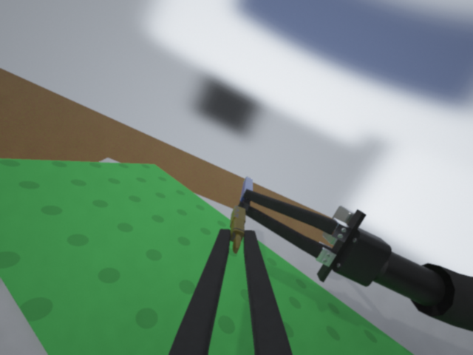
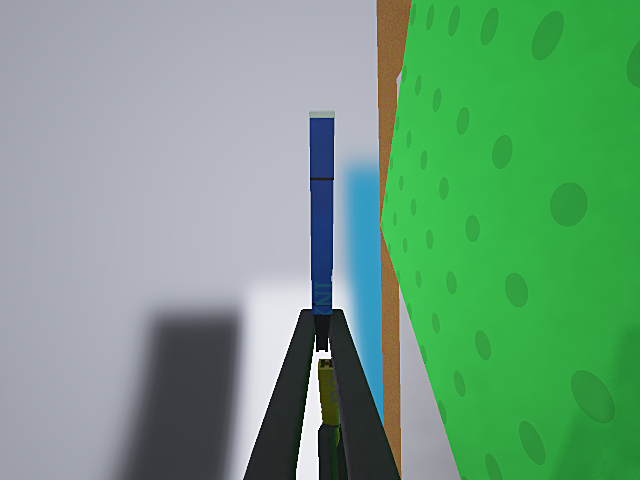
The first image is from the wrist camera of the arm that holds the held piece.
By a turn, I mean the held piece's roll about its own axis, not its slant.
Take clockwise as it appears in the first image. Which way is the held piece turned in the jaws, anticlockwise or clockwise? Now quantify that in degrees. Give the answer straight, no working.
clockwise, 19°

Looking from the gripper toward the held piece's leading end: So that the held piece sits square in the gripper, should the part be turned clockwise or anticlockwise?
anticlockwise

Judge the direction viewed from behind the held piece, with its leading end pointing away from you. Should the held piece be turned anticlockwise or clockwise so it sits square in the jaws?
anticlockwise
